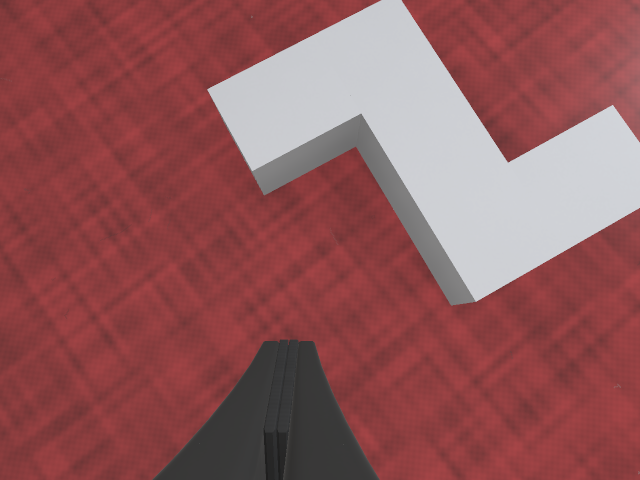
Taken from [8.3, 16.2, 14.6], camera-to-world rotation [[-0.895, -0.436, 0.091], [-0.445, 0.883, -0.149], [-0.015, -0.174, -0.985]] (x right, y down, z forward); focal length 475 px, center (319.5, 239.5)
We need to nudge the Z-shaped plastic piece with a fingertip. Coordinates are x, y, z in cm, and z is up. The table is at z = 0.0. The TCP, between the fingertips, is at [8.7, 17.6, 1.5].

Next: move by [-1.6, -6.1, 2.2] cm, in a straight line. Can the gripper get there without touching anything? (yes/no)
yes

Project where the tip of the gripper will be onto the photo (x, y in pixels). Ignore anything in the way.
[457, 168]

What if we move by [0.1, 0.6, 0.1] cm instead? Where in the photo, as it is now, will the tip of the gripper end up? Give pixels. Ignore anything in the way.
[275, 385]

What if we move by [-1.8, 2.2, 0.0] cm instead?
[313, 476]
